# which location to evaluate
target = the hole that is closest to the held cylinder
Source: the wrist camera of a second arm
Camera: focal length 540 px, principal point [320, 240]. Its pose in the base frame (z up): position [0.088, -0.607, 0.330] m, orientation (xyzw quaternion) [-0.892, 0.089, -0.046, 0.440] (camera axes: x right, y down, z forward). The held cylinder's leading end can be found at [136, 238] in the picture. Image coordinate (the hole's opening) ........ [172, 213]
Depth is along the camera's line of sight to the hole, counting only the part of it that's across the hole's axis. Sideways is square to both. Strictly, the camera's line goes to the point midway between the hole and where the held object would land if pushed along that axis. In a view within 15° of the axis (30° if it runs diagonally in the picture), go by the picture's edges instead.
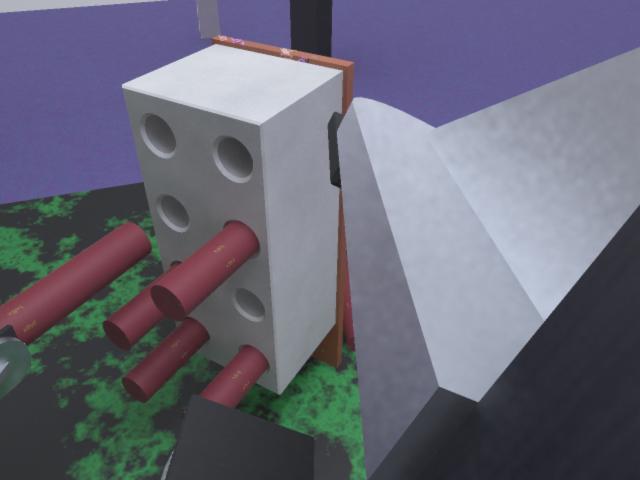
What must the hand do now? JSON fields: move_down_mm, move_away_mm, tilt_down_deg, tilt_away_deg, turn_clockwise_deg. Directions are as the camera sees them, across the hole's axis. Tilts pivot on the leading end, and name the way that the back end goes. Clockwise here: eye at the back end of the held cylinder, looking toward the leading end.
{"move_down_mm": 0.0, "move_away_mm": 0.0, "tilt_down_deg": 0, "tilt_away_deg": 0, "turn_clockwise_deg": 0}
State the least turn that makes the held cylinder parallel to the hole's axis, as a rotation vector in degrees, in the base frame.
[0, 0, 0]
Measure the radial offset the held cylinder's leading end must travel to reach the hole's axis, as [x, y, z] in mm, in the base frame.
[0.0, 0.0, 0.0]
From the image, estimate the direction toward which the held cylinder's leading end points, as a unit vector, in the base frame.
[0.66, 0.75, 0.00]
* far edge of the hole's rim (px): [164, 219]
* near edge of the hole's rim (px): [181, 207]
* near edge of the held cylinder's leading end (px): [145, 233]
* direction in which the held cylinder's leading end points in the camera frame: [0.50, -0.52, 0.69]
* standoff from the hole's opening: 24 mm
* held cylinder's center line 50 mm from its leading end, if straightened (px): [46, 303]
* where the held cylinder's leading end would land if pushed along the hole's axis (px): [172, 213]
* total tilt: 0.1 degrees
